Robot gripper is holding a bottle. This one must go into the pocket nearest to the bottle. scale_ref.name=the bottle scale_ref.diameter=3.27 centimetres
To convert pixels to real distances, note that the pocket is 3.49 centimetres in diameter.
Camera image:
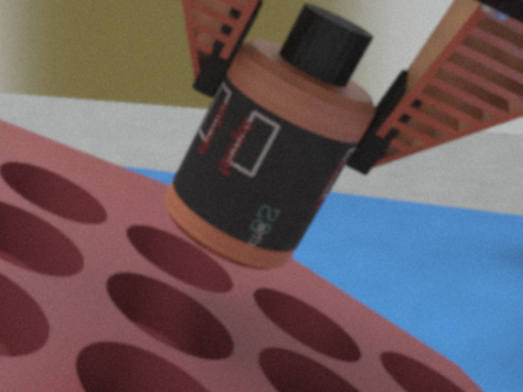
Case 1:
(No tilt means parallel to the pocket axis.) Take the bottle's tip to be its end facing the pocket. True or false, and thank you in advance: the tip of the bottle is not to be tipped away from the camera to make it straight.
True
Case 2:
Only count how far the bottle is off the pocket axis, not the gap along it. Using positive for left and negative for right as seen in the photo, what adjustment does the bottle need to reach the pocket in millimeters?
+1.7 mm
